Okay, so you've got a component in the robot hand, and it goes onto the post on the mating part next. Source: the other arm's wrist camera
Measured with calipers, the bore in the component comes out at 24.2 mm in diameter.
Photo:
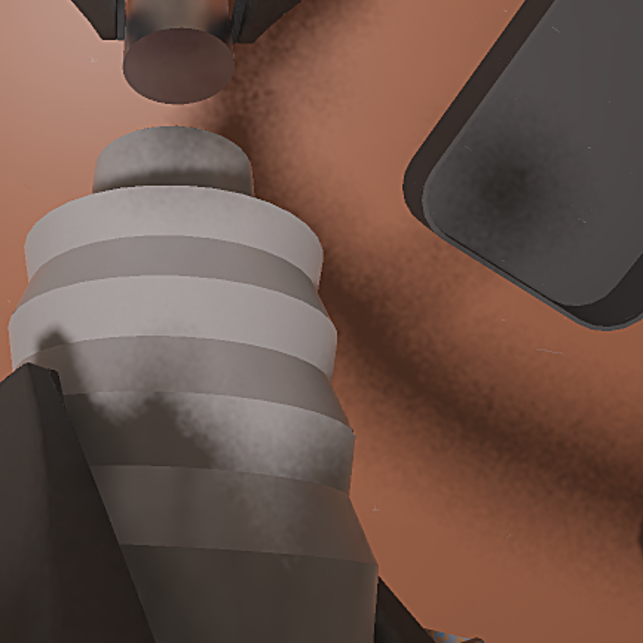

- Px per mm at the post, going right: 4.8

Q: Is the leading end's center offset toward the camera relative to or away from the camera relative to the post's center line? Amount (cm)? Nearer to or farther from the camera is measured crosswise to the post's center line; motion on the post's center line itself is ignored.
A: Away, 0.1 cm

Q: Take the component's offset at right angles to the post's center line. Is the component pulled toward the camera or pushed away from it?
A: pushed
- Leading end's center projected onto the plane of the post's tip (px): (171, 73)

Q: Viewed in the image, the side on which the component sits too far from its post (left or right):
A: Left

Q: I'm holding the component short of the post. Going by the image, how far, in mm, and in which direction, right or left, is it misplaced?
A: 2 mm, left
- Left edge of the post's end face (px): (122, 70)

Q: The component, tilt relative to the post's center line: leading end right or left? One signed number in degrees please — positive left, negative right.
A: -1.3
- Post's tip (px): (178, 69)
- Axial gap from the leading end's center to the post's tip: 2.5 cm
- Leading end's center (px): (172, 173)
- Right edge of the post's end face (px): (234, 67)
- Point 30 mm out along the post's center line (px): (181, 193)

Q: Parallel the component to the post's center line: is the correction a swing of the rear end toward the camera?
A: No

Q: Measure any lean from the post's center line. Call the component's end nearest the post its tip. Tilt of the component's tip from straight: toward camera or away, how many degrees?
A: Away, 1.8°
